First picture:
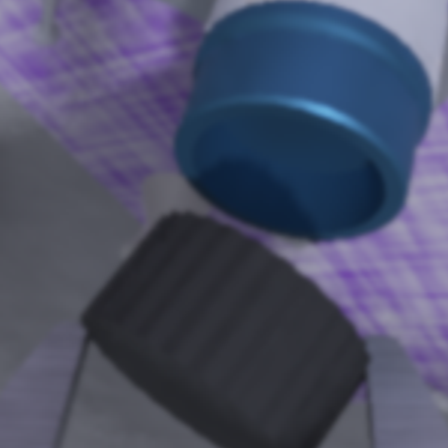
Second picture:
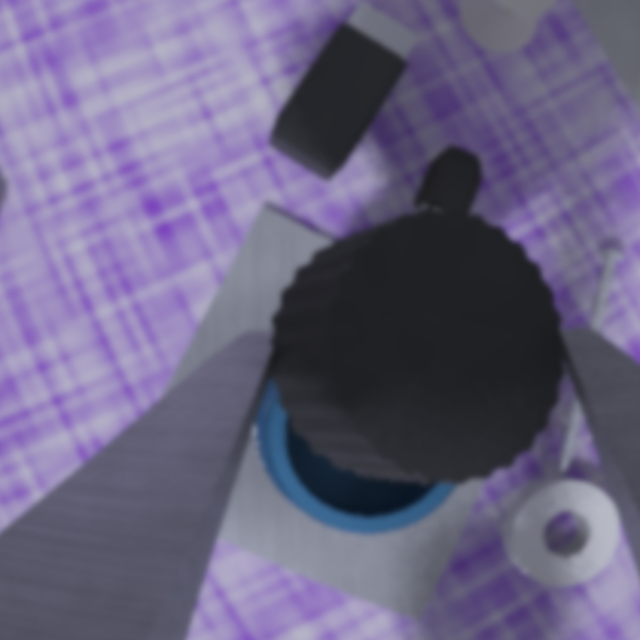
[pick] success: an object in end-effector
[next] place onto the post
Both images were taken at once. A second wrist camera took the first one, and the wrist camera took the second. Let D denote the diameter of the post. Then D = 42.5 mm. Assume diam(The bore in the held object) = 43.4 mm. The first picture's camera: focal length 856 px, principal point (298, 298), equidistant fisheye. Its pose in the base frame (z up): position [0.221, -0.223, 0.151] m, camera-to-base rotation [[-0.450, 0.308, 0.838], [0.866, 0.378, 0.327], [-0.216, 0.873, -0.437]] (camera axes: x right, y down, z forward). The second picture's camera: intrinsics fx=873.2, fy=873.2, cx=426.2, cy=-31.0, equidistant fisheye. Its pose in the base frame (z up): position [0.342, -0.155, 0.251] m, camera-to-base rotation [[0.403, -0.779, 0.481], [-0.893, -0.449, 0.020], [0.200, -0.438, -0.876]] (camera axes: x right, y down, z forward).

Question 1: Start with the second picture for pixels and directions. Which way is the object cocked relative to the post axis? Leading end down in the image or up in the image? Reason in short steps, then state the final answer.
Leading end at (386, 354)
20 mm back along its center line: (445, 346)
If it were straight, that would be at (405, 351)
The difference has a component of 6.1 px up in the image
At about 5.81 px/mm, that's 6.1 / 5.81 = 1.0 mm
Its tail end leans asin(1.0 / 20) = 3° that way, so its leading end points down in the image
Answer: Down

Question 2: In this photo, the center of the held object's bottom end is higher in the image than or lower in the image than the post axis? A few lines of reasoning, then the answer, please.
Leading end at (386, 354), post at (370, 436)
Gap along the axis ≈ 15.9 mm
Pushed straight on, it lands at (373, 355)
Its miss has a component of 80.9 px up in the image
Scale that way ≈ 4.74 px/mm
Offset = 80.9 / 4.74 = 17.1 mm
Answer: Higher

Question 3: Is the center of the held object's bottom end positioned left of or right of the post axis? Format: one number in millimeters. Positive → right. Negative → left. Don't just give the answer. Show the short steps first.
Leading end at (386, 354), post at (370, 436)
Gap along the axis ≈ 15.9 mm
Pushed straight on, it lands at (373, 355)
Its miss has a component of 2.8 px right
Scale that way ≈ 4.88 px/mm
Offset = 2.8 / 4.88 = 0.6 mm
Answer: +0.6

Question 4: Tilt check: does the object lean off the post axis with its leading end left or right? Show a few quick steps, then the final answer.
Leading end at (386, 354)
20 mm back along its center line: (445, 346)
If it were straight, that would be at (405, 351)
The difference has a component of 42.3 px right
At about 5.88 px/mm, that's 42.3 / 5.88 = 7.2 mm
Its tail end leans asin(7.2 / 20) = 21° that way, so its leading end points left
Answer: Left
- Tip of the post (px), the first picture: (287, 178)
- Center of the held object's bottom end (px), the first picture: (261, 300)
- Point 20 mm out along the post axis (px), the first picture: (260, 277)
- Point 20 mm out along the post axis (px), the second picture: (385, 444)
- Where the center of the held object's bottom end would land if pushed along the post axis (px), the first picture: (280, 227)

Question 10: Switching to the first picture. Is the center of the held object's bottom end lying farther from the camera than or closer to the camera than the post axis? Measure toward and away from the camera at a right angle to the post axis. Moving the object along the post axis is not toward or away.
Farther

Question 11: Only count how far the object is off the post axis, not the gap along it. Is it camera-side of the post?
No.

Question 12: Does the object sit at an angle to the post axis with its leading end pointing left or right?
Right

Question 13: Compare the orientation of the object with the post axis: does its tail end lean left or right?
Left
